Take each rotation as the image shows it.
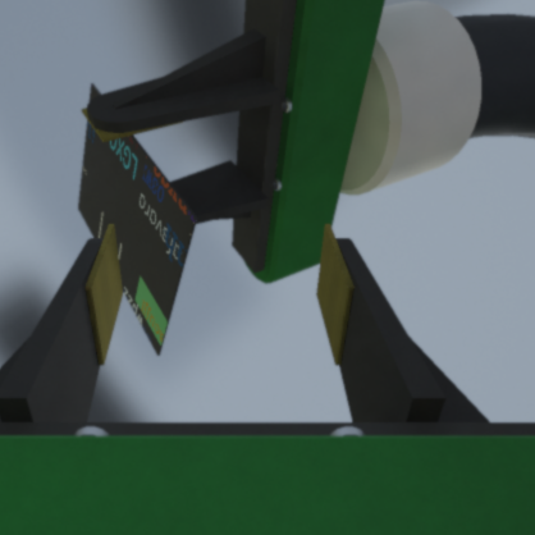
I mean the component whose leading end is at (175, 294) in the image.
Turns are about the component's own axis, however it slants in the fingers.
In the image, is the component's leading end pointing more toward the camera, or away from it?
Toward
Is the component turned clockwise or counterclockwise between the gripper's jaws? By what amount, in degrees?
Clockwise, 15°
